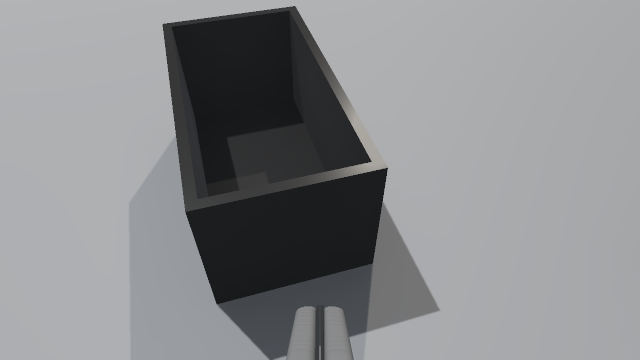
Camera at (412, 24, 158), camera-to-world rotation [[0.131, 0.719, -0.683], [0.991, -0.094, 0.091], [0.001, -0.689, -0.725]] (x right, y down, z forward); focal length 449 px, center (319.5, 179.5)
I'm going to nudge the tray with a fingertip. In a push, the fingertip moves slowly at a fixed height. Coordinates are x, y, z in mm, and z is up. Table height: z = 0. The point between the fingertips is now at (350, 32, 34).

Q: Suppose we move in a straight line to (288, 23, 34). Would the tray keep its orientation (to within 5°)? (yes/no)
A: yes
